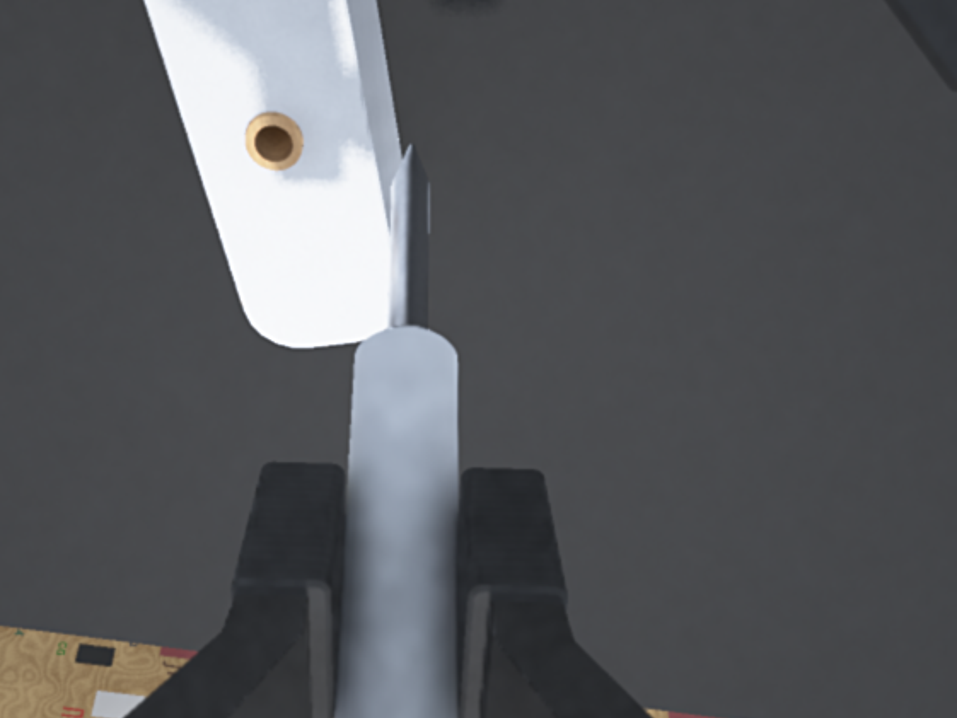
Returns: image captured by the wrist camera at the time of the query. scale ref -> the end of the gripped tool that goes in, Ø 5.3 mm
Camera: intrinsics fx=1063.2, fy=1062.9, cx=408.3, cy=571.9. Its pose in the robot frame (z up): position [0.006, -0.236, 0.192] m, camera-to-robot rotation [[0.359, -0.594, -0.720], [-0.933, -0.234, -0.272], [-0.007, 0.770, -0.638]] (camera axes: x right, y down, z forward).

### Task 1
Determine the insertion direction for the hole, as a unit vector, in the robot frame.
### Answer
[0.00, 0.00, -1.00]
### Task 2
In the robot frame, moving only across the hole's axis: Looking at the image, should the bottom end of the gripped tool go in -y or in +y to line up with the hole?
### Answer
+y
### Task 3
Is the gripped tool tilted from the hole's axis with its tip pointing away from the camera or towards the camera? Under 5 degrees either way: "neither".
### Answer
towards
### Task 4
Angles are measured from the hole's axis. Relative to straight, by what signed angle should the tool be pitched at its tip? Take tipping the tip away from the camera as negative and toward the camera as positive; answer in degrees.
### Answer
-11.7°
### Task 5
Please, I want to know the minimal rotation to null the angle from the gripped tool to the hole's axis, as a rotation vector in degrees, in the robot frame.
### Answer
[-3, 11, 0]
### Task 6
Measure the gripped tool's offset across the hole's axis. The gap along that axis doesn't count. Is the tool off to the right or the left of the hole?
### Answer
It's off to the right.
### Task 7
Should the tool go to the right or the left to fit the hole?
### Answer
It should go to the left.
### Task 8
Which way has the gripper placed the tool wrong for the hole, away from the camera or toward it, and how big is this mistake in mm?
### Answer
Toward the camera, 4.8 mm.
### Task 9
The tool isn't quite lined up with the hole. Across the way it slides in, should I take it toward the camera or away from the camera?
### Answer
away
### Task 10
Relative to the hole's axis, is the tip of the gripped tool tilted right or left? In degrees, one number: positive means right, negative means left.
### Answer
-0.8
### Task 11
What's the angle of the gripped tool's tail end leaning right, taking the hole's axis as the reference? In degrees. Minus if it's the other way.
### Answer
0.8
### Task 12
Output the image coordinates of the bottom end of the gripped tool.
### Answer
[412, 146]
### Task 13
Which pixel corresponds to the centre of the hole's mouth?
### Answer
[273, 144]
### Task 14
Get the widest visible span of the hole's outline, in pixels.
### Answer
40
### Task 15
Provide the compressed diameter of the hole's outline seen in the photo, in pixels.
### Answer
36
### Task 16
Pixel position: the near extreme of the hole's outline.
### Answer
[274, 125]
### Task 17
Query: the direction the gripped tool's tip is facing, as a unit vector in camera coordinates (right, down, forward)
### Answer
[0.02, -0.88, 0.47]
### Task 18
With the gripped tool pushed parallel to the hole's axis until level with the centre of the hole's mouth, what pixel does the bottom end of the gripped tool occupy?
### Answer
[412, 130]
